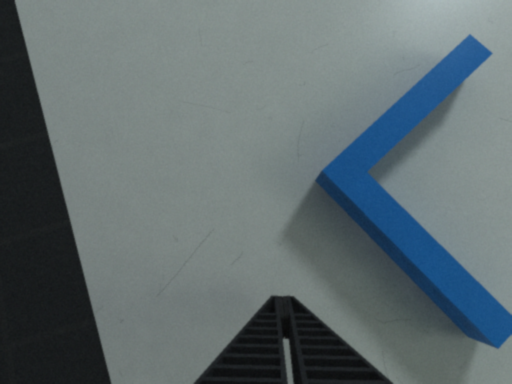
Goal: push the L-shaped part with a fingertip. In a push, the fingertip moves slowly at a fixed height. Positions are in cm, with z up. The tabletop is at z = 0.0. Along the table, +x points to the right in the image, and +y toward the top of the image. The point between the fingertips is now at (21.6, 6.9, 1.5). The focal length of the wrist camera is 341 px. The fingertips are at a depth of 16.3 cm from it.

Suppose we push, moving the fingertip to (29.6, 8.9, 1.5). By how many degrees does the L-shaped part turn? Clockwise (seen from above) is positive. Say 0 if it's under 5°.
-16
